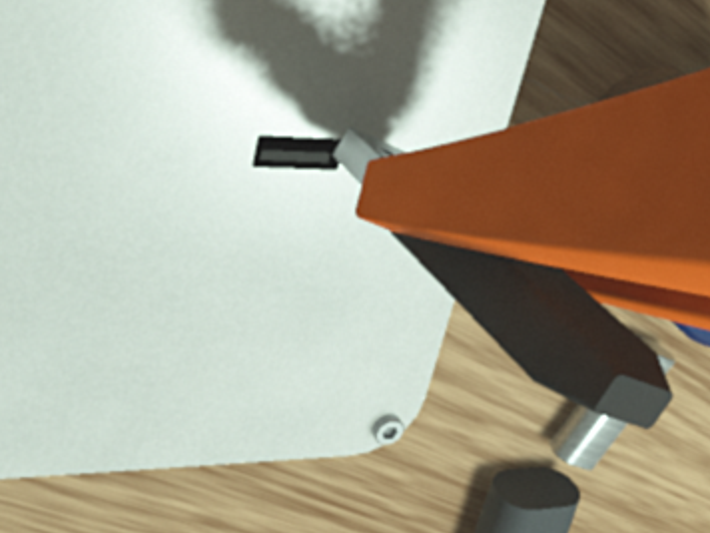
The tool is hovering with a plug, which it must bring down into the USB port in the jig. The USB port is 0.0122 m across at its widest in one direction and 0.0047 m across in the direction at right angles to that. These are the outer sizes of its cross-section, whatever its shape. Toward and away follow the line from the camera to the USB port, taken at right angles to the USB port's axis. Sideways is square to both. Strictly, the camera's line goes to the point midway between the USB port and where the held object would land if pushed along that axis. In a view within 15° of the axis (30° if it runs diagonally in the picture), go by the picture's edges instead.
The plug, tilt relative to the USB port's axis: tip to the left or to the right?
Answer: left
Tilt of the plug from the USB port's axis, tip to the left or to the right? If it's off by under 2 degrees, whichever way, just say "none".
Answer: left
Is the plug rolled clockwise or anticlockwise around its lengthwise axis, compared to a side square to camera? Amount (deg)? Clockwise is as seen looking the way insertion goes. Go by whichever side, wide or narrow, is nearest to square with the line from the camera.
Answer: anticlockwise, 15.6 degrees
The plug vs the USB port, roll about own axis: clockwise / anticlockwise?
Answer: clockwise
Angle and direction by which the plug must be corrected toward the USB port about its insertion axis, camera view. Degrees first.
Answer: 20.9° counterclockwise
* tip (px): (375, 156)
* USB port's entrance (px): (298, 153)
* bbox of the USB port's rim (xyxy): [251, 134, 345, 170]
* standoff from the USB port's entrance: 5 mm
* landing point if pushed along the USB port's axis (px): (361, 139)
